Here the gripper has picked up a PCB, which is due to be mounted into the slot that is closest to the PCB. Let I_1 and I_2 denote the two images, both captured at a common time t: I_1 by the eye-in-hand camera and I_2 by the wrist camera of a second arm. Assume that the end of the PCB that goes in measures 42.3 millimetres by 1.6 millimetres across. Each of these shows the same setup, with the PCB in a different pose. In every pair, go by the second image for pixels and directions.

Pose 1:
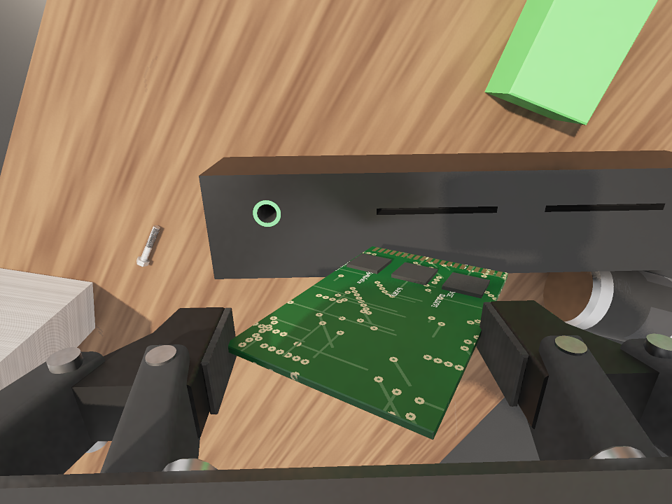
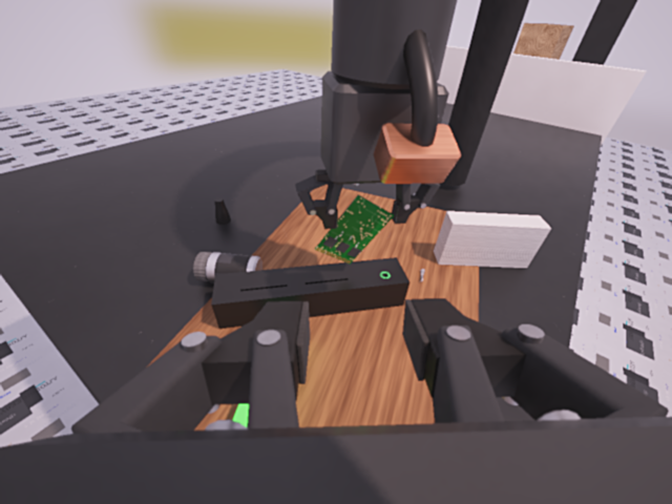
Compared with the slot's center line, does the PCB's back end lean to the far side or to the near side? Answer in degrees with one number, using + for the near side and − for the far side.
-5
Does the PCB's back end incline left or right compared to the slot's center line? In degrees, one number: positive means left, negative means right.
-32
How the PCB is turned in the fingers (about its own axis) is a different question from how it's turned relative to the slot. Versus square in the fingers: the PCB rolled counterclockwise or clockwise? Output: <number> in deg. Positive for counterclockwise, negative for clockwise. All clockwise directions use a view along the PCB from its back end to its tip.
-1
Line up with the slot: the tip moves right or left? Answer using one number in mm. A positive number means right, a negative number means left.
-4

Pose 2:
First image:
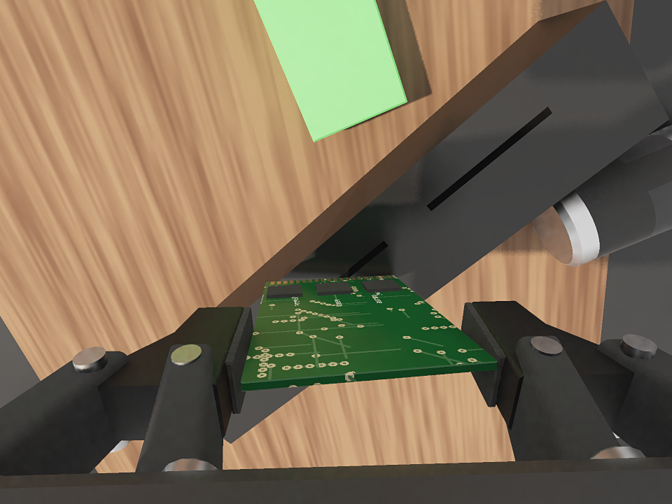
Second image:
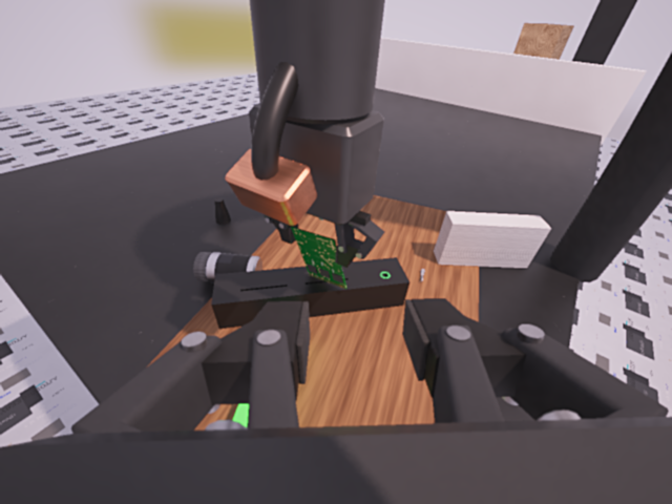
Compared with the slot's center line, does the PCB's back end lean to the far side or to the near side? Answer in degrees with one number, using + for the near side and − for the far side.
9
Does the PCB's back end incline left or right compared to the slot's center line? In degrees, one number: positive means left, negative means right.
12
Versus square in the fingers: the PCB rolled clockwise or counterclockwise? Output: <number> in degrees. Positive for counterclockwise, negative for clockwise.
1
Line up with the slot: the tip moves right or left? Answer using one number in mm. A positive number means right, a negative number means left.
0
